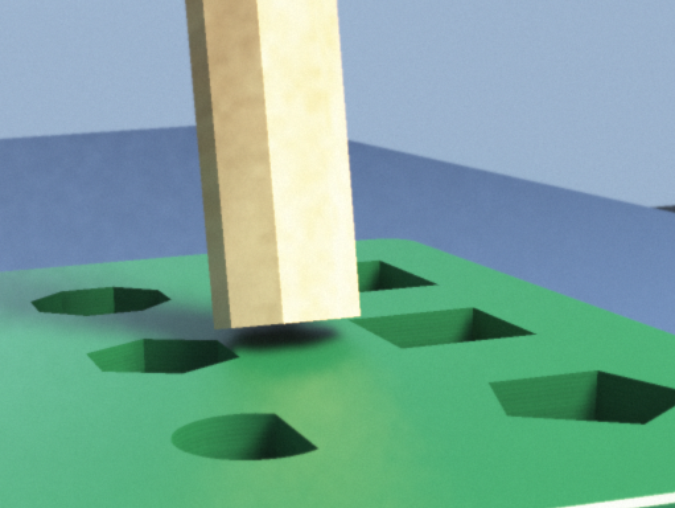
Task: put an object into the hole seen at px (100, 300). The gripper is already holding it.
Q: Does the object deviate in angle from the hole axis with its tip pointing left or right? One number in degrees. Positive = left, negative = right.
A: -3

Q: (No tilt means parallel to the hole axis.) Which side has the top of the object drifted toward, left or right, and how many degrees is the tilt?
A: Left, 3°

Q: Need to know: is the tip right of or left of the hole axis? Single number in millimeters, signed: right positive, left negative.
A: 27.1

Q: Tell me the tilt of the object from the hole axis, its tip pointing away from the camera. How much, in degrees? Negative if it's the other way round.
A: -12

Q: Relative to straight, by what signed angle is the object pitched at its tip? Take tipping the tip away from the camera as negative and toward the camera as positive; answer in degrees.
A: +12°

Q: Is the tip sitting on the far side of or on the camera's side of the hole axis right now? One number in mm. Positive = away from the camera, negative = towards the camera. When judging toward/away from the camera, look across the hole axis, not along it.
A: -31.8

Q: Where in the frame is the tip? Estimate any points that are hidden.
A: (286,322)

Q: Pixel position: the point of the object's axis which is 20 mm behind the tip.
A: (274,173)

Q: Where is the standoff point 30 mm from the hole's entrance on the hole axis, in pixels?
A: (88,103)

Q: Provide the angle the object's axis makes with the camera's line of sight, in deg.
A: 90

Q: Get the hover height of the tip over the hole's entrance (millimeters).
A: 2.2

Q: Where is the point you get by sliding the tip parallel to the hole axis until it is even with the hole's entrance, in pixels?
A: (286,338)

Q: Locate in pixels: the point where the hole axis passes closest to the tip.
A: (99,286)

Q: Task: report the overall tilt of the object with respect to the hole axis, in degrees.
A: 13

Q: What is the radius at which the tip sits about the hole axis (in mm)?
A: 41.8
